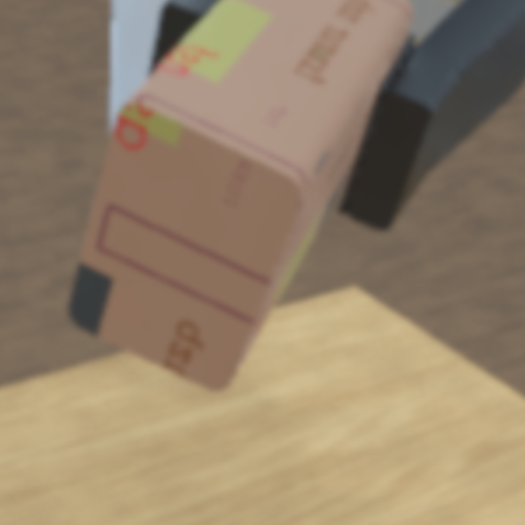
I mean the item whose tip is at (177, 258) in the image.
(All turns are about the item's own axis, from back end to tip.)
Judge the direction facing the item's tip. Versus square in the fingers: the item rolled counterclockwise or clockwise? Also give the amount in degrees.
4° clockwise
